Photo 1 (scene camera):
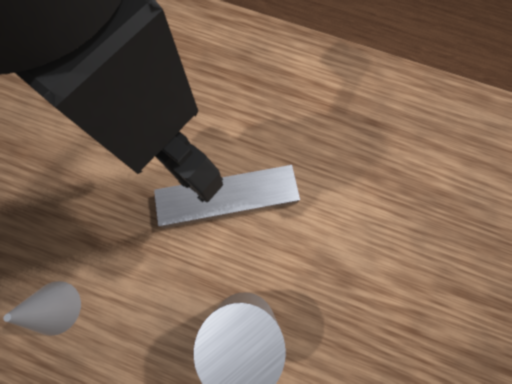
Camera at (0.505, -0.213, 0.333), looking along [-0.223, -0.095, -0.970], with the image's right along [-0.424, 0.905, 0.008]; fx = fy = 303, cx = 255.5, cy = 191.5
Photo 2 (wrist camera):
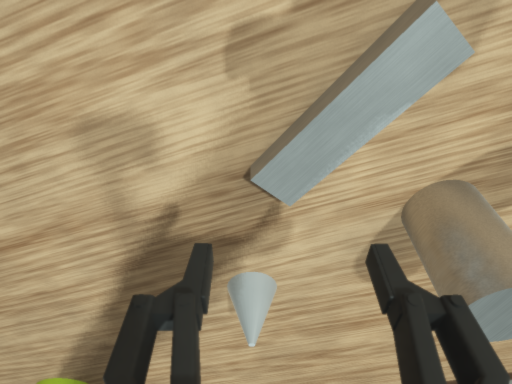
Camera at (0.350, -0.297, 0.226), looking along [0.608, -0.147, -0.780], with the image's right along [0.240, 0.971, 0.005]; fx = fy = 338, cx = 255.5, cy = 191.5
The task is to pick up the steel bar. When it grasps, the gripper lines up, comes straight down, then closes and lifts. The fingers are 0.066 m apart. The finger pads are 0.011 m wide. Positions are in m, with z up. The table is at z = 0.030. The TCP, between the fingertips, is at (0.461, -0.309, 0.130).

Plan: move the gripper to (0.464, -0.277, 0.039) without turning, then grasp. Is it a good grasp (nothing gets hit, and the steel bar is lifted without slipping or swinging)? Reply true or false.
false

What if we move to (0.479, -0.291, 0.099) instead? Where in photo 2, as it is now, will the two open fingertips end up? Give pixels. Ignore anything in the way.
(261, 224) and (386, 224)

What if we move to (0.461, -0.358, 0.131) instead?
(108, 271) and (256, 271)

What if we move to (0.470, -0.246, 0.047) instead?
(329, 140) and (437, 140)

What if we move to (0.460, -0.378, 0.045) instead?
(124, 169) and (225, 169)
